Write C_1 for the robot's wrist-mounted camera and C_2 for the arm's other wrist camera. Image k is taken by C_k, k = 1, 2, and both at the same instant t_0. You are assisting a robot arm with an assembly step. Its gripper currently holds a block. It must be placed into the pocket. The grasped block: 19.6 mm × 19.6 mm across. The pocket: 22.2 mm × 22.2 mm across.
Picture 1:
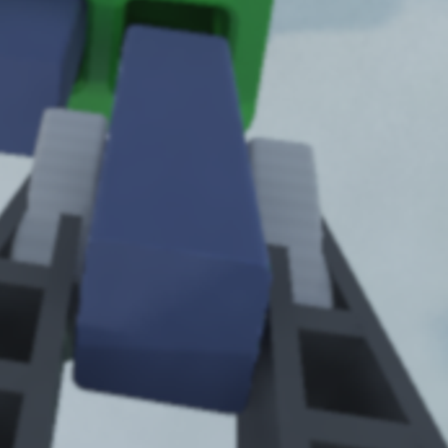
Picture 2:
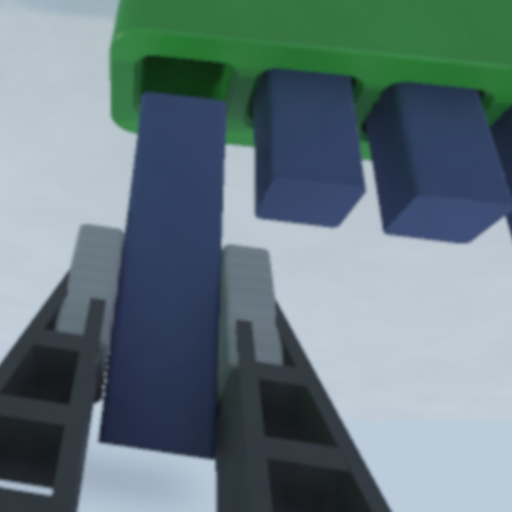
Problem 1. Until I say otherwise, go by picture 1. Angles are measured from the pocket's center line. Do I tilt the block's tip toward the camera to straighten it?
Yes.
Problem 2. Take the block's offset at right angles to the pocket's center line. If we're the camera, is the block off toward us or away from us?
away from us
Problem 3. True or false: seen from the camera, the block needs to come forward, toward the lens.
True
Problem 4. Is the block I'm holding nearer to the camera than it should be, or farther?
It's farther than it should be.
